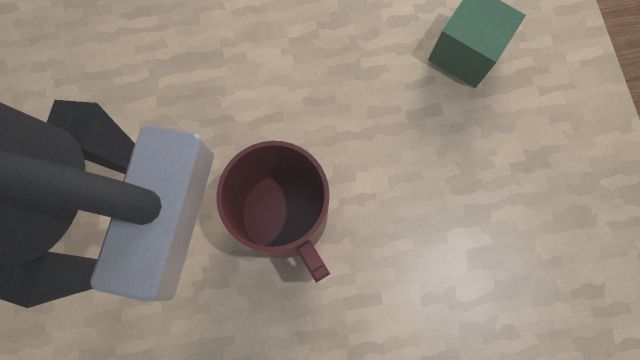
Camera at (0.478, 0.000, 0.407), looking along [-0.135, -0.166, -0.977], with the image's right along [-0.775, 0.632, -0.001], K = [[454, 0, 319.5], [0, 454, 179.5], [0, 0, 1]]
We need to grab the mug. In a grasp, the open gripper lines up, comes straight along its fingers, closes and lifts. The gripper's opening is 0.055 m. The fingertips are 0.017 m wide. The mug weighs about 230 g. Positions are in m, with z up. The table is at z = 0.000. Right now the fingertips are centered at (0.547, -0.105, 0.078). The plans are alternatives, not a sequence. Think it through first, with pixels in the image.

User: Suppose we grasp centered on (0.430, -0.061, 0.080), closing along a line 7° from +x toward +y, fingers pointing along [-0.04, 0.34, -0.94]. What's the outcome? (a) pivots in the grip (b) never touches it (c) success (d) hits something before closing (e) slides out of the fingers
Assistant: Open fingertips: (292, 198) and (343, 146)
Their height above the table: 0.080 m
Way in: clear.
The fingers overlap it by 0.020 m from their tips.
Width at the pads: 0.007 m
Once gripped, the pads press on it about 5° from head-on.
Weight: about 230 g
Center of mass: (283, 213)
The pads can hold that.
Answer: c

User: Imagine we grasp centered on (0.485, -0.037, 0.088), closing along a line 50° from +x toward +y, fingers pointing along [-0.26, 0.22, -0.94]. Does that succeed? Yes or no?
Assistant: Open fingertips: (277, 284) and (280, 205)
Their height above the table: 0.088 m
Way in: clear.
The fingers overlap it by 0.011 m from their tips.
Width at the pads: 0.005 m
Once gripped, the pads press on it about 10° from head-on.
Weight: about 230 g
Center of mass: (283, 213)
The pads can hold that.
Answer: Yes
